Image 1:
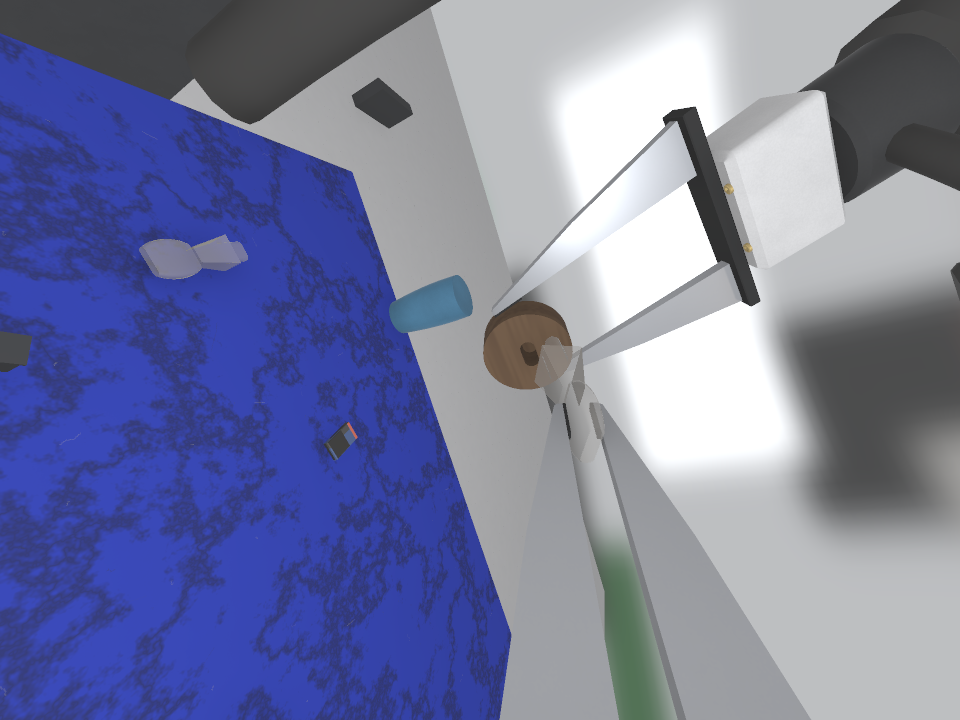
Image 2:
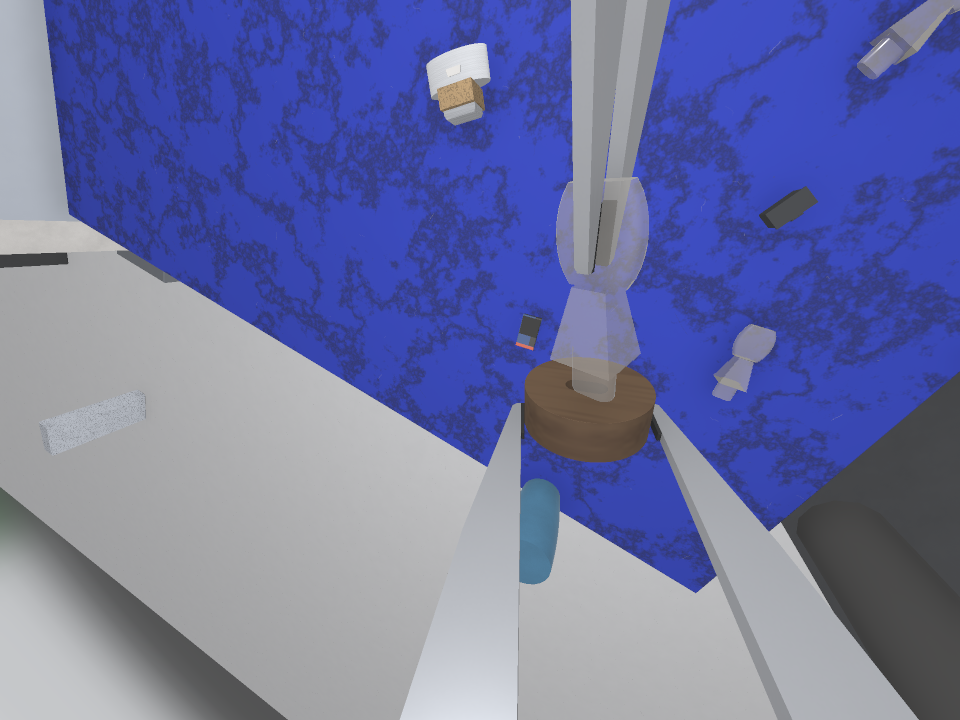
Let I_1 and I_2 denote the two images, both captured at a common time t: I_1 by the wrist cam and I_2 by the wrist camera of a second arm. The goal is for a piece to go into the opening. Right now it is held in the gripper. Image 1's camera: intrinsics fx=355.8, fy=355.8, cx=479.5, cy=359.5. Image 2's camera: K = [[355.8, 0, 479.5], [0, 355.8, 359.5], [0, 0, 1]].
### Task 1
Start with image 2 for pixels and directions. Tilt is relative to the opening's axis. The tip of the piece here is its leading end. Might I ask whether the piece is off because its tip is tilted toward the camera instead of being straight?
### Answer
No
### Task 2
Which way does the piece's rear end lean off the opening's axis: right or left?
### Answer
left
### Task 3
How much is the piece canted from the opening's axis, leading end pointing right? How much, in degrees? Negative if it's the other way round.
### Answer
3
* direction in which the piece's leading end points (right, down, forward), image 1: [-0.06, -0.56, 0.82]
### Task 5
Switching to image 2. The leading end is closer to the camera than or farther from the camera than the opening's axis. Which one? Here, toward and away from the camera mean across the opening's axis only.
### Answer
closer
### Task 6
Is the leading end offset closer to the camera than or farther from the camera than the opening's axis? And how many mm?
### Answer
closer, 13 mm
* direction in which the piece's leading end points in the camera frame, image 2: [0.13, 0.85, 0.51]
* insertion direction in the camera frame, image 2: [0.05, 0.89, 0.46]
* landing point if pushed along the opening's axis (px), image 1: x=549, y=343
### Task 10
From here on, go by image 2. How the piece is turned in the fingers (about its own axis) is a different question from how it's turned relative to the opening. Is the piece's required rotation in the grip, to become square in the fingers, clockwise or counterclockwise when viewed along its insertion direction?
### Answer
Counterclockwise
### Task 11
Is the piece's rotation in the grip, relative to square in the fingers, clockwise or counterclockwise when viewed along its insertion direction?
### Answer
Clockwise
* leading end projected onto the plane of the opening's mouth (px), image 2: x=591, y=404
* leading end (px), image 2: x=593, y=391
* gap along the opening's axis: 6 mm
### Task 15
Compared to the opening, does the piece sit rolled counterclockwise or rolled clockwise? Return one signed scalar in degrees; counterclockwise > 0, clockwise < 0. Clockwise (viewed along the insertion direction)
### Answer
-26
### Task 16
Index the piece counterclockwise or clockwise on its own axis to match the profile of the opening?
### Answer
counterclockwise
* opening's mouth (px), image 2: x=586, y=386
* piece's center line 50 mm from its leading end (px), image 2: x=598, y=258
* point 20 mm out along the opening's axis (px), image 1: x=532, y=374
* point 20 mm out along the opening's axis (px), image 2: x=591, y=342
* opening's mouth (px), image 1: x=529, y=354
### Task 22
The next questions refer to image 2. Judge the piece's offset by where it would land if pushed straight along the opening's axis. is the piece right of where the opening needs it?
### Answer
yes
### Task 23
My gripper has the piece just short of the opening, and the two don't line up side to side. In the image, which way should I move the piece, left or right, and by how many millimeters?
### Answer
Left, 3 mm
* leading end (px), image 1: x=550, y=348
